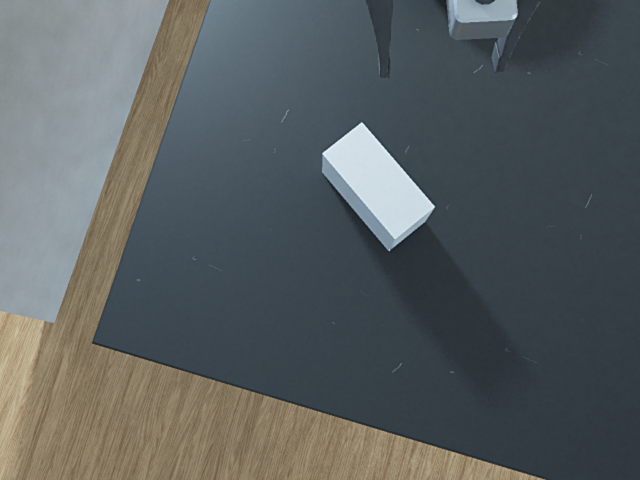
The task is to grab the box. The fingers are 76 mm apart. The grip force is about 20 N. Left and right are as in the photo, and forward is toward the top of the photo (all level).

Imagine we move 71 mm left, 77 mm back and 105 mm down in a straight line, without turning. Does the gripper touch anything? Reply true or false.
false
